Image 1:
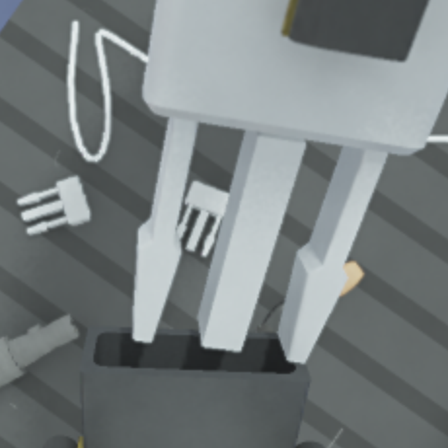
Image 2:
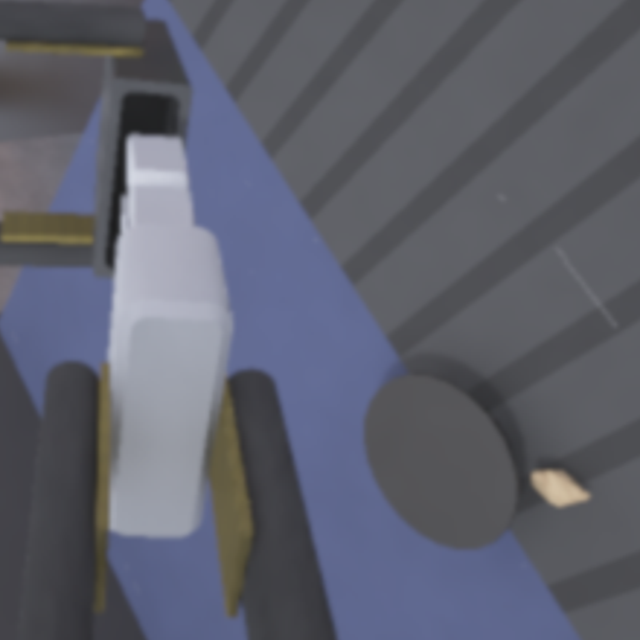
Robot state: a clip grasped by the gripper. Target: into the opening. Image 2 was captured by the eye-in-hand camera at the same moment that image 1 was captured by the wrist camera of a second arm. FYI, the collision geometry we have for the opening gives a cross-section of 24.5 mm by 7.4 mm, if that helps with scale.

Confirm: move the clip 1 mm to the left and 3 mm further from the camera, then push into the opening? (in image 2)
No. That move goes the wrong way. Tilt the clip's back end 8° nearer to the camera, pivoting on its tip. Roll it 2° clockwise, as seen from its back end. Move the clip 1 mm to the left and 3 mm nearer to the camera. Then guide it straight in.
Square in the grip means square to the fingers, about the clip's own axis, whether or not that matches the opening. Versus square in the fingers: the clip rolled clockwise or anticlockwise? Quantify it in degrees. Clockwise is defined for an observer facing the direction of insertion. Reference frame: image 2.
1° clockwise
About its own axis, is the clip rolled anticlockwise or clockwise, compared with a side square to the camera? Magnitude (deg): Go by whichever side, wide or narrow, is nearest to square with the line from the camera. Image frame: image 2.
8° clockwise
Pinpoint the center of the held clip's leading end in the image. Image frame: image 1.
[217, 336]
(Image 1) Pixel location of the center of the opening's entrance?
[193, 352]
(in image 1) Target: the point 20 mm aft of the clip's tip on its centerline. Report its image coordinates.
[261, 182]
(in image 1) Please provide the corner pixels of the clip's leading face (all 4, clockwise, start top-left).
[133, 311], [294, 333], [306, 363], [132, 339]
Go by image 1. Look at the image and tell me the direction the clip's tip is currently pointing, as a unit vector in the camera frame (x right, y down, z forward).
[-0.15, 0.82, 0.55]
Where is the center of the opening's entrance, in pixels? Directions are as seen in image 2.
[140, 185]
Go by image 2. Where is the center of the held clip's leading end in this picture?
[148, 212]
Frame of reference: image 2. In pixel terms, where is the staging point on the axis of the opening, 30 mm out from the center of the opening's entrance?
[152, 289]
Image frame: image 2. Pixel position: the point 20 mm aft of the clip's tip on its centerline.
[154, 302]
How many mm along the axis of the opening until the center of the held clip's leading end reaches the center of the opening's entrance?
2 mm
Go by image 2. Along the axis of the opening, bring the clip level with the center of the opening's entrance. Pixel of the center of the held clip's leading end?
[147, 207]
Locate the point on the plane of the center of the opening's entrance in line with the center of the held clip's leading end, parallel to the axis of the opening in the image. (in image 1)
[216, 347]
